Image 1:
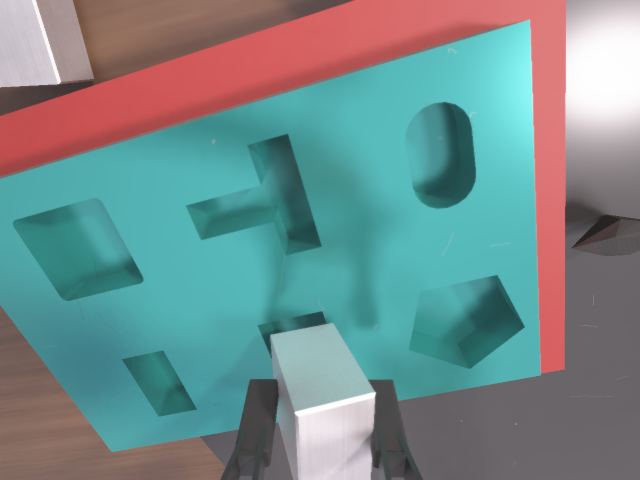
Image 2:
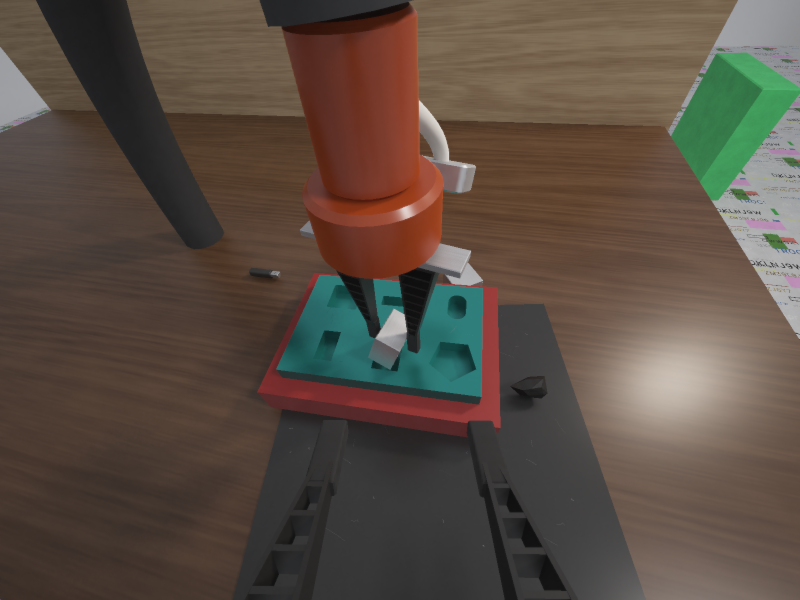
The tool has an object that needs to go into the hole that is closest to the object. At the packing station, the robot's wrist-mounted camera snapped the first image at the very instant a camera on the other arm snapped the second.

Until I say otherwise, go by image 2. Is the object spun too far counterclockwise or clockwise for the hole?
Clockwise

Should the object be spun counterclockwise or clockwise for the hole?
Counterclockwise

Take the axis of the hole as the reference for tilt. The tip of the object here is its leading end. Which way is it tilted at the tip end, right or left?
left

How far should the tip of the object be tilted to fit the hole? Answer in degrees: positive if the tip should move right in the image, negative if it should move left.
+17°

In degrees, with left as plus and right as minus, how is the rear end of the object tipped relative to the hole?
-17°

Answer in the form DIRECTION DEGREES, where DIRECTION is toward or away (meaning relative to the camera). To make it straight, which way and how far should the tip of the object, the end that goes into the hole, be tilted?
toward 7
